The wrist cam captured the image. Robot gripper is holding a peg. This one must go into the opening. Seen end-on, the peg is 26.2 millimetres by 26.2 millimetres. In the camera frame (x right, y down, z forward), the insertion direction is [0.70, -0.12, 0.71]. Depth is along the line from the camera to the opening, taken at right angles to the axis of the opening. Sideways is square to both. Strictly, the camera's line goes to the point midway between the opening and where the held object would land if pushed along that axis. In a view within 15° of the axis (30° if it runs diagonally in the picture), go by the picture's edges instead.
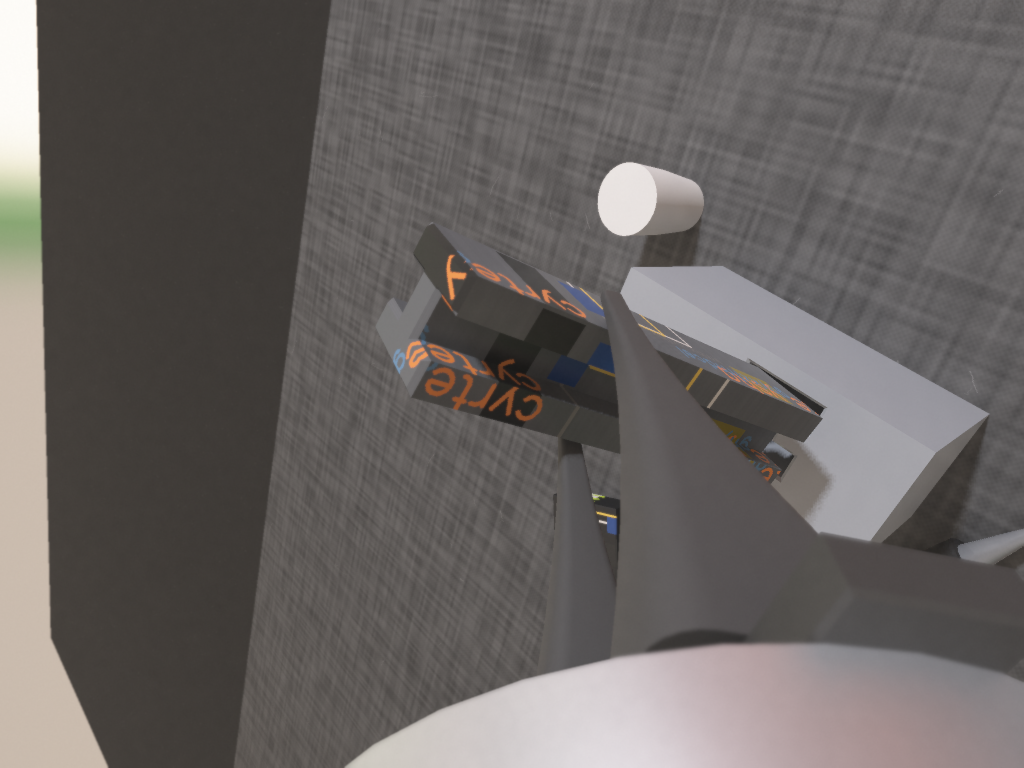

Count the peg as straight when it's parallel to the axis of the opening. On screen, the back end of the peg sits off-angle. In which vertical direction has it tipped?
Up
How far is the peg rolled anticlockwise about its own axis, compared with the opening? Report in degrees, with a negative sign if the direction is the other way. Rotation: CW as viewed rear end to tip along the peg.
-1
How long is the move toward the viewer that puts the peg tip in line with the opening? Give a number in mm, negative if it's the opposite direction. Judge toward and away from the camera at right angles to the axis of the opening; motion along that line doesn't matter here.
-7.5
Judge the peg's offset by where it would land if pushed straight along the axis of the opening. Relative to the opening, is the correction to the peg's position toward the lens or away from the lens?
Away from the lens
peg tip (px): (763,429)
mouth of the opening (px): (764,419)
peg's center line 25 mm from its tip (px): (710,410)
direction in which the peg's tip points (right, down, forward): [0.78, 0.24, 0.58]
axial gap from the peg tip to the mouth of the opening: 17.6 mm
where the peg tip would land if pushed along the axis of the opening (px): (789,419)
